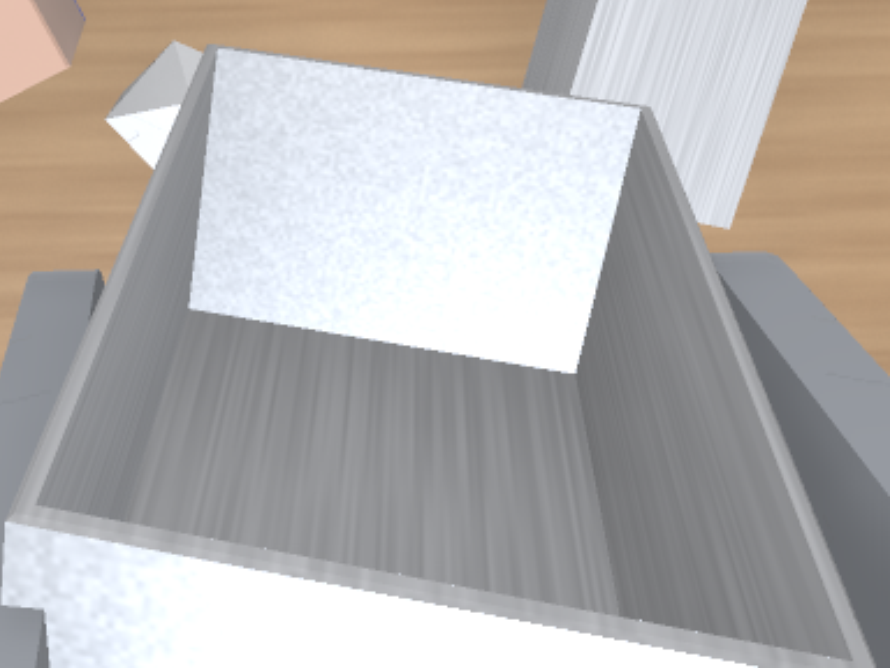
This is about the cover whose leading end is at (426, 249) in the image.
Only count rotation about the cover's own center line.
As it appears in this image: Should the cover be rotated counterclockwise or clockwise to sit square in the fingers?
counterclockwise

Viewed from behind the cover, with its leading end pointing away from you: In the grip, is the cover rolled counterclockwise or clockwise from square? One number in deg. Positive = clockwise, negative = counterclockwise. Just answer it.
-9

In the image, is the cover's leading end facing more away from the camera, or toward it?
toward

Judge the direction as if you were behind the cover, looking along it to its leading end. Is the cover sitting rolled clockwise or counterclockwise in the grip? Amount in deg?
counterclockwise, 9 degrees

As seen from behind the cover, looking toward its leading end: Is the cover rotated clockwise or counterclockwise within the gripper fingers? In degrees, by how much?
counterclockwise, 9 degrees
